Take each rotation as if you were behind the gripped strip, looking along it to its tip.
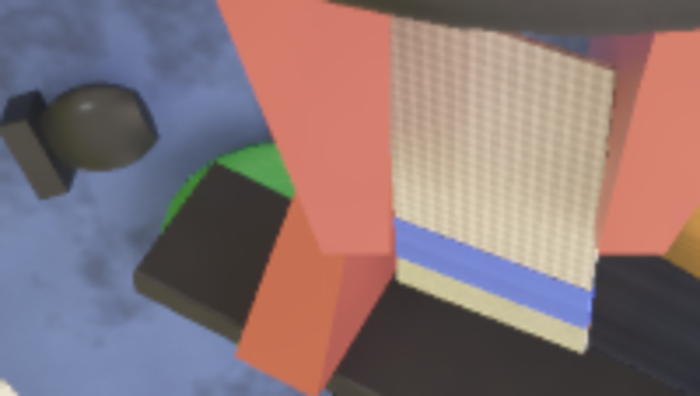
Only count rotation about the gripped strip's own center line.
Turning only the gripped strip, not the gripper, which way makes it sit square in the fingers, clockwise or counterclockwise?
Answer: Counterclockwise
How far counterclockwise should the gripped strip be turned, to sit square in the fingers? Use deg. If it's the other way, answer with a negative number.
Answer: 26
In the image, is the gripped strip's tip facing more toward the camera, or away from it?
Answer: Away
